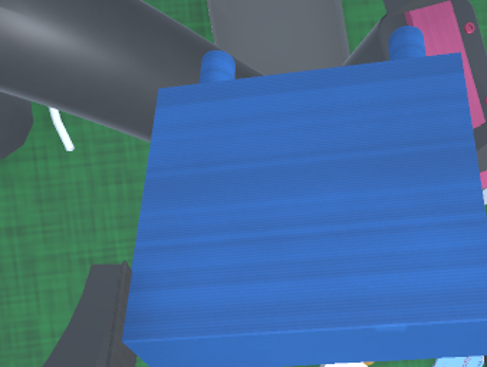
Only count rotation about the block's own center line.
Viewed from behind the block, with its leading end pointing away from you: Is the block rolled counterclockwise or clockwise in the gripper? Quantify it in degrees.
9° counterclockwise

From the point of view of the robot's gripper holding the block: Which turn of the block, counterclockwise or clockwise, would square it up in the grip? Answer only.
clockwise

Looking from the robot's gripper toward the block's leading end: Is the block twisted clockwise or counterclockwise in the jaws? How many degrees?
9° counterclockwise

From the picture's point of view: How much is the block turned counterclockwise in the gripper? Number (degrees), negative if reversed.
9
